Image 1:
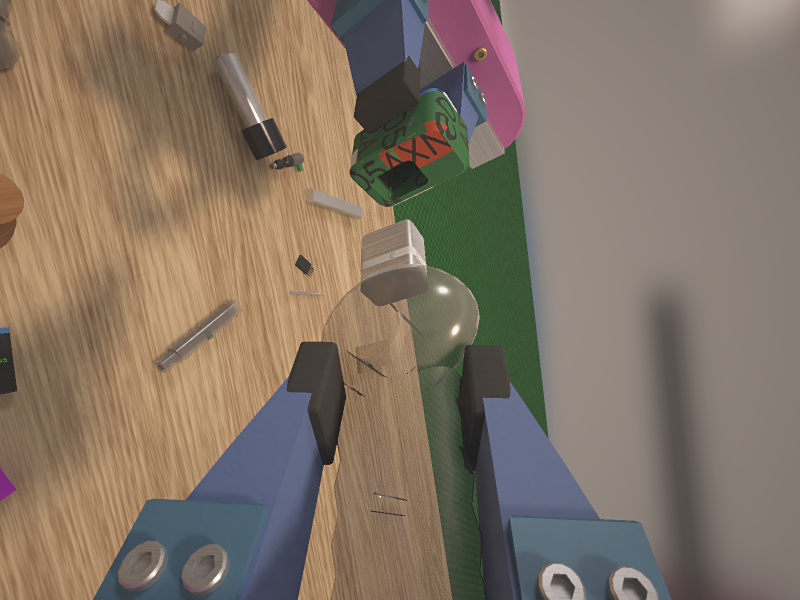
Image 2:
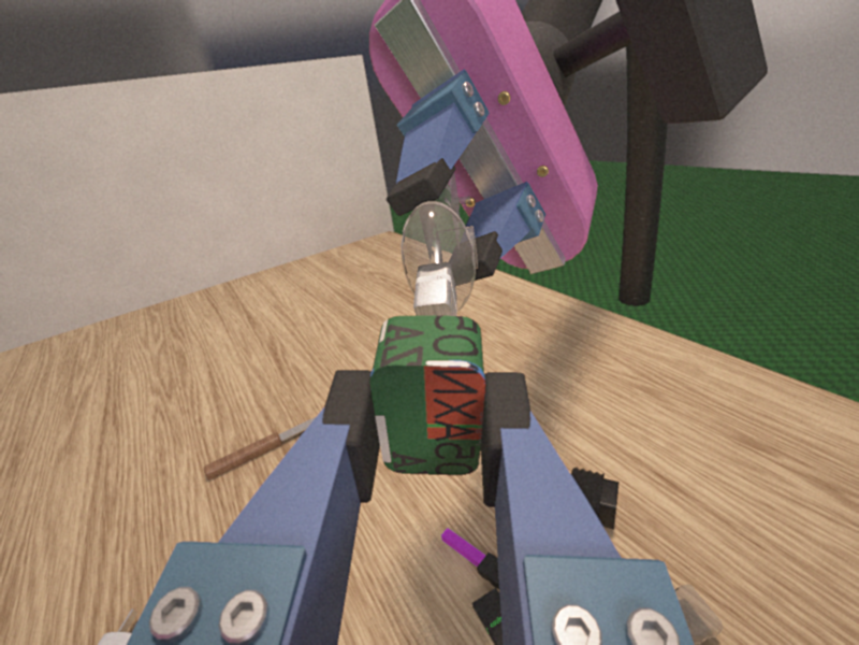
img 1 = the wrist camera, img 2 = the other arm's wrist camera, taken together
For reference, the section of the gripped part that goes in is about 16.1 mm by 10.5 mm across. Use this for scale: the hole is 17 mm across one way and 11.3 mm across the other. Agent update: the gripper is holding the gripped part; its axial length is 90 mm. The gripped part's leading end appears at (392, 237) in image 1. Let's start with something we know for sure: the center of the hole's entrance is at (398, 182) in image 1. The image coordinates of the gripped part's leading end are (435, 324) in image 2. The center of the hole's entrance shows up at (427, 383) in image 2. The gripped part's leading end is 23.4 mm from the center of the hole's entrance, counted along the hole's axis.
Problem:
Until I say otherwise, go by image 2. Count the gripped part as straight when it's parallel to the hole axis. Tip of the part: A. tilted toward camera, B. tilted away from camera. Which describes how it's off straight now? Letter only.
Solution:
B
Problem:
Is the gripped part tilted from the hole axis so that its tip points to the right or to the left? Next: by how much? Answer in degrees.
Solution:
0 deg
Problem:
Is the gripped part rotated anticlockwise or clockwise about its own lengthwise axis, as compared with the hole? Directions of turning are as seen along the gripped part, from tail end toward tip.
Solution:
clockwise
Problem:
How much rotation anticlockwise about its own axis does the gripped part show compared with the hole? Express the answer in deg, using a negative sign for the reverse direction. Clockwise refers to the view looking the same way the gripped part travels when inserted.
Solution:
-9
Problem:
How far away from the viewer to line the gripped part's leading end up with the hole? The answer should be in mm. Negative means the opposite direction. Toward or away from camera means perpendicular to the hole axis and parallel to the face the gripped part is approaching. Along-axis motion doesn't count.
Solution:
0.0
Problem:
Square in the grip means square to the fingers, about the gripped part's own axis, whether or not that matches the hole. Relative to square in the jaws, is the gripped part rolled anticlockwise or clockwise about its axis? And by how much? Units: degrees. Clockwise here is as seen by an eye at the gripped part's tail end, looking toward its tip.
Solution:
24 deg anticlockwise
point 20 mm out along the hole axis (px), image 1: (395, 230)
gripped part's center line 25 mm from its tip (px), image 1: (395, 311)
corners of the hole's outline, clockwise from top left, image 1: (367, 181), (410, 158), (430, 182), (388, 202)
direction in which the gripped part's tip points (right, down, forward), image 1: [-0.04, -0.84, 0.55]
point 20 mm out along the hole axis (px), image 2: (431, 331)
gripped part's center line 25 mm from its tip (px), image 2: (438, 271)
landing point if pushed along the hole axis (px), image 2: (432, 384)
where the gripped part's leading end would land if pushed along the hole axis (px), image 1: (396, 179)
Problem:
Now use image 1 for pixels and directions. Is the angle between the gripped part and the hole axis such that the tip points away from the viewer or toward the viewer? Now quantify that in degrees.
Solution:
4 deg away
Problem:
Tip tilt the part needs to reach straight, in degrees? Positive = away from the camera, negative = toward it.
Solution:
-4°
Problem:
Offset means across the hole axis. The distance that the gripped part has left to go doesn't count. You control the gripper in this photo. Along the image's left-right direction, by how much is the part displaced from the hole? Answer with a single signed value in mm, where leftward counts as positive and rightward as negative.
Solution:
+0.8 mm
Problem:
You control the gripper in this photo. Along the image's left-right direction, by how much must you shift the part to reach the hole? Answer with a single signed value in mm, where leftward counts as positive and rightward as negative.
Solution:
-0.8 mm
